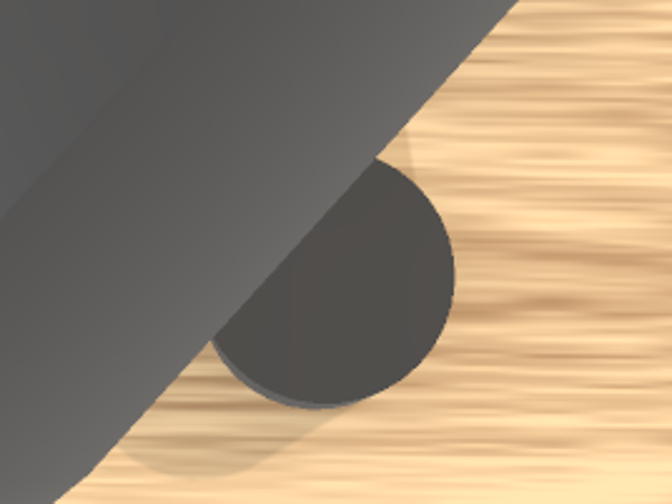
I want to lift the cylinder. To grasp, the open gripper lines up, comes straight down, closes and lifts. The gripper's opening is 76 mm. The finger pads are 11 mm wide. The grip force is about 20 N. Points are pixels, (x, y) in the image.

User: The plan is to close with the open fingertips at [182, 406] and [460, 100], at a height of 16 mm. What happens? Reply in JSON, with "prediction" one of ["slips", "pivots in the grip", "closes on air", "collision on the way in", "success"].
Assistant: {"prediction": "success"}
